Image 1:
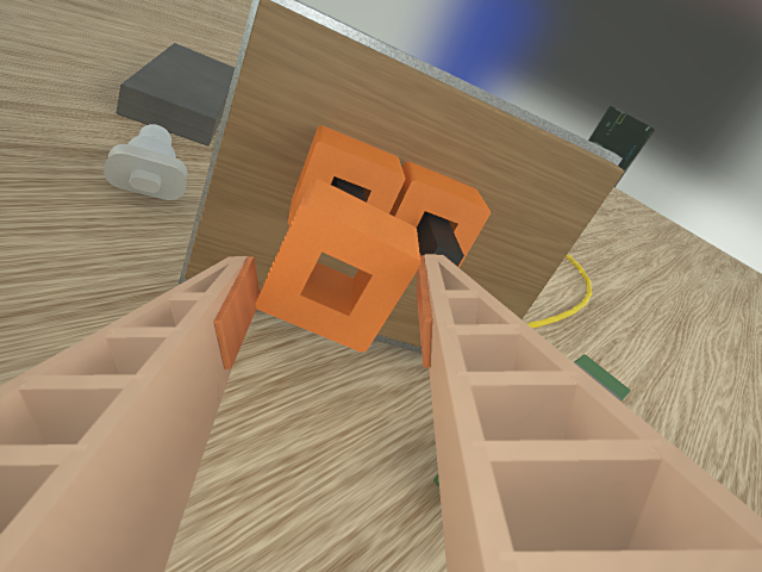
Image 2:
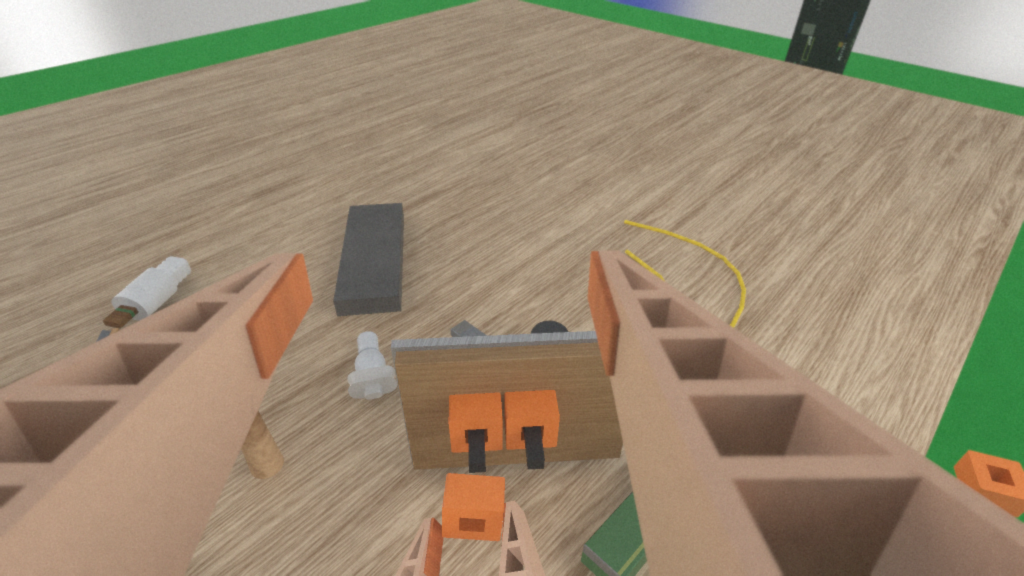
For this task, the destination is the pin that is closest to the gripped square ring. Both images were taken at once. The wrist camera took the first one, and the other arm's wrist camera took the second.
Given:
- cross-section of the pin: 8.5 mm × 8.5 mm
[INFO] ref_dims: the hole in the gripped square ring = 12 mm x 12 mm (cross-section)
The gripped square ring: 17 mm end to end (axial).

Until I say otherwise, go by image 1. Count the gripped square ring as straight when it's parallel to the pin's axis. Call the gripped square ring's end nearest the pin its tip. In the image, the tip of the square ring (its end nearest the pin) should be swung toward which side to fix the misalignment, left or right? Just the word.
left
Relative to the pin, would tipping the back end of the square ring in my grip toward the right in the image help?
Yes
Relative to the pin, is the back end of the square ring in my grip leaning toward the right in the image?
No
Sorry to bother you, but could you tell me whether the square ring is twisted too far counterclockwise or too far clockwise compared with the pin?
Clockwise
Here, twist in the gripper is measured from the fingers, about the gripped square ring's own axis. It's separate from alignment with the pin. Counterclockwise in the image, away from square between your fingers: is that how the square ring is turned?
No
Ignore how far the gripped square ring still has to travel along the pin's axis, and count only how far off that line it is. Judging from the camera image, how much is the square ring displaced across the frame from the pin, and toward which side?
1.4 mm toward the left
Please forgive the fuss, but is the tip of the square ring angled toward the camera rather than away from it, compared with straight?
No
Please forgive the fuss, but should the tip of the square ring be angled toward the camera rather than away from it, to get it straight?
Yes
